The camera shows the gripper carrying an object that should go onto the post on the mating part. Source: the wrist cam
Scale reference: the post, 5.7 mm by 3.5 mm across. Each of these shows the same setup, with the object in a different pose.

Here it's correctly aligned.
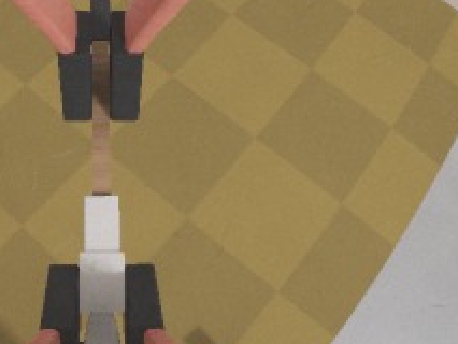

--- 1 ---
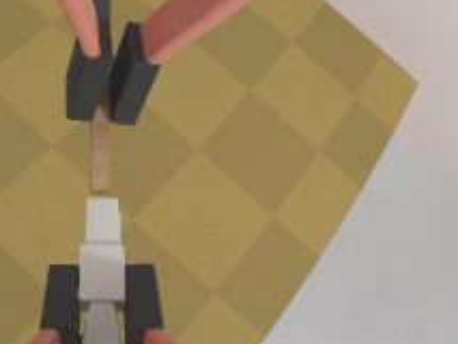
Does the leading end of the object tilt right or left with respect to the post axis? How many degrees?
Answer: 0°
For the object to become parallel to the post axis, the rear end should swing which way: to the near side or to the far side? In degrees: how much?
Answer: 19° to the far side
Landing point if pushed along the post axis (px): [102, 192]

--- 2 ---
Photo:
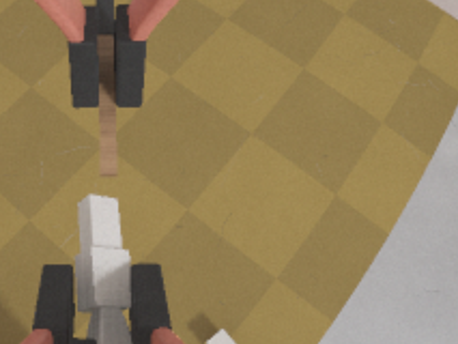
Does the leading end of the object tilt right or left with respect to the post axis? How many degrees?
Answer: 3° left
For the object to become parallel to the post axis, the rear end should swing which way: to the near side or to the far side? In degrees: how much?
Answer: 8° to the far side
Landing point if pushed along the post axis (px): [97, 171]

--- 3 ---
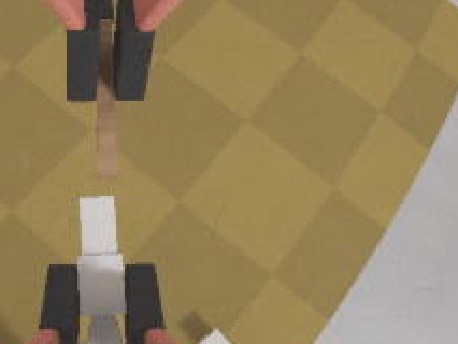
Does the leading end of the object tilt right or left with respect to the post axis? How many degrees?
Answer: 2° left
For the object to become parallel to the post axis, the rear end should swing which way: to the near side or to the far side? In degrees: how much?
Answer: 3° to the near side
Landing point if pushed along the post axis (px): [96, 181]

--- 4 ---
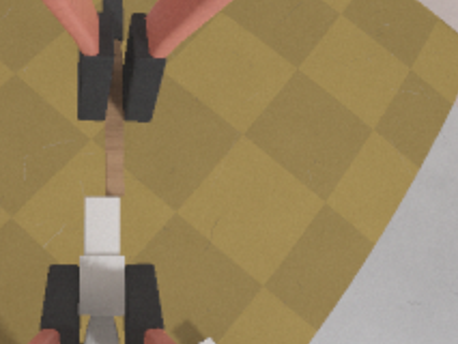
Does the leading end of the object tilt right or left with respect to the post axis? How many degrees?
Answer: 0°
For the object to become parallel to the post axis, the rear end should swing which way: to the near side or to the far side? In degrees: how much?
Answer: 3° to the near side
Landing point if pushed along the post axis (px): [102, 193]

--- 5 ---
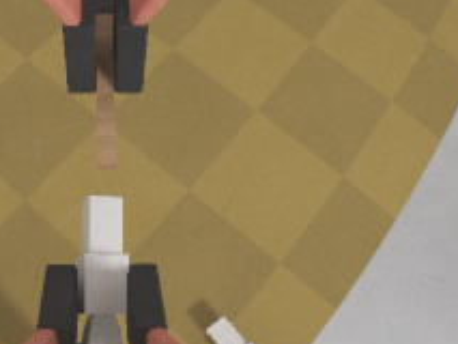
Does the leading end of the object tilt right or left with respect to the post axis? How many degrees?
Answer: 1° right
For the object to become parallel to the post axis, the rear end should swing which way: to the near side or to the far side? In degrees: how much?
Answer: 0°
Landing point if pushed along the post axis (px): [102, 167]

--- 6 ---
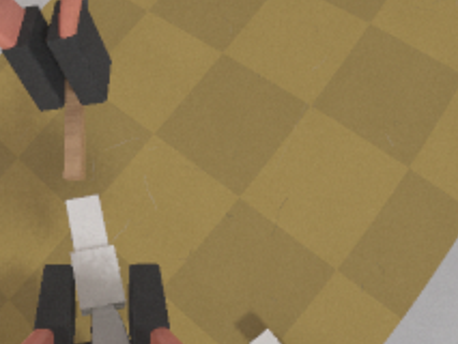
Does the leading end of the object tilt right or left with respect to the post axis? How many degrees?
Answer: 10° left
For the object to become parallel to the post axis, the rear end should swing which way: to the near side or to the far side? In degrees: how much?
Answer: 11° to the far side
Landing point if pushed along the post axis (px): [82, 180]

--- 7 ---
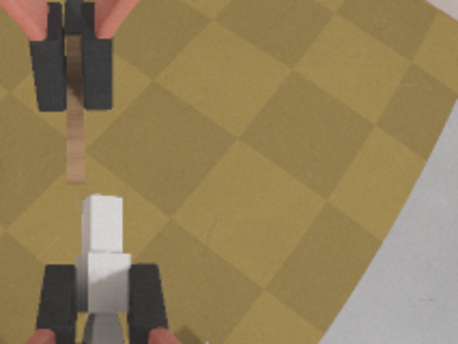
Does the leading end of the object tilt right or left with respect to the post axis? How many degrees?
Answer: 1° right
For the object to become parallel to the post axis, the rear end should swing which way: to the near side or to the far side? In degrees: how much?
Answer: 3° to the near side
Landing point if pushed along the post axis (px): [101, 182]
